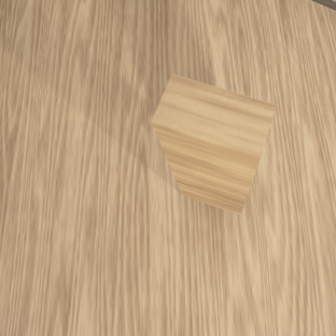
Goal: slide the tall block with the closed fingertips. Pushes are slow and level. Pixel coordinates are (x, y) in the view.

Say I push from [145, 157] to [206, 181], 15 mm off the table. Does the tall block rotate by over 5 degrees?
No.

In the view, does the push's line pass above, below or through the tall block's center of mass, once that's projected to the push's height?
Through it

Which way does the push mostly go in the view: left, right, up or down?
right
